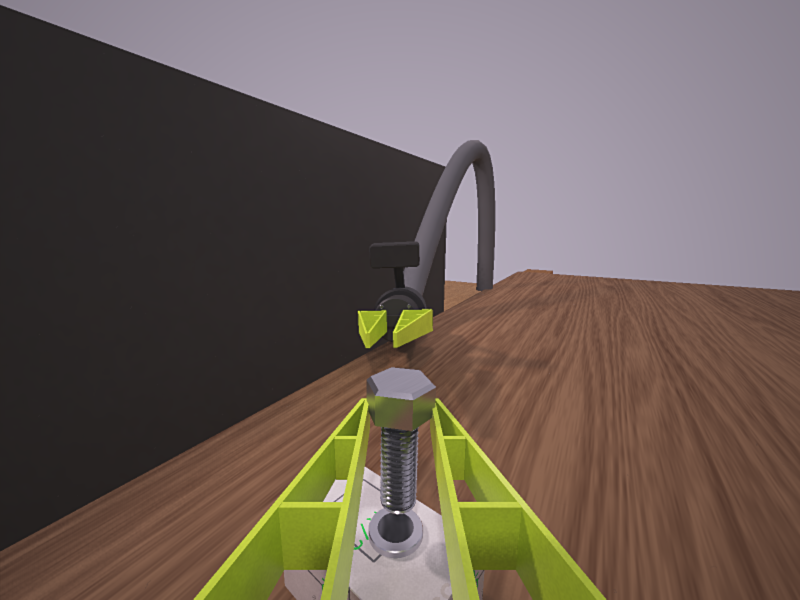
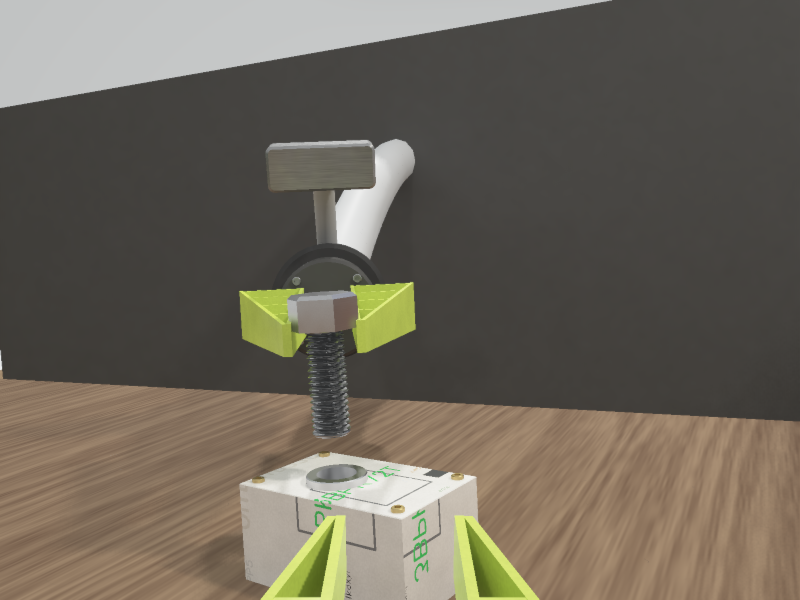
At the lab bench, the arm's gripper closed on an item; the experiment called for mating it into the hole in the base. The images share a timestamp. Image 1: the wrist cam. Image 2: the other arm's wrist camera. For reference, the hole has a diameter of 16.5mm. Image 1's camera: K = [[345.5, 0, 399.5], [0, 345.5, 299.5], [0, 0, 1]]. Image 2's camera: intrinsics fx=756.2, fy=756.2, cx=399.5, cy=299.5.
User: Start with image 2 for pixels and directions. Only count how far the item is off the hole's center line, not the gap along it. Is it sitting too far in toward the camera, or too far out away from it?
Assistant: Too far out away from it
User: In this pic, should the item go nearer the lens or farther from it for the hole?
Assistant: Nearer
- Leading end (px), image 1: (398, 500)
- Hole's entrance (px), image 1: (395, 526)
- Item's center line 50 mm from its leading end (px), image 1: (400, 396)
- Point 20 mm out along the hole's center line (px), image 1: (395, 489)
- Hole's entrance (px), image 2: (336, 473)
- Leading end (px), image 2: (331, 433)
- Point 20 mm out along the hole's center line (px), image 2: (333, 424)
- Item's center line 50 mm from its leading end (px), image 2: (322, 311)
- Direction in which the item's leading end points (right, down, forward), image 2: [0.07, 0.99, 0.09]
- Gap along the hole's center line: 15.9 mm
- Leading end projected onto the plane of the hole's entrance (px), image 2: (334, 471)
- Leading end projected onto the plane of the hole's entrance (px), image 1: (398, 530)
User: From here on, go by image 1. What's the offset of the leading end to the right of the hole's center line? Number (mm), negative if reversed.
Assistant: 1.0
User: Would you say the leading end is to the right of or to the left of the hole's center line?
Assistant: Right
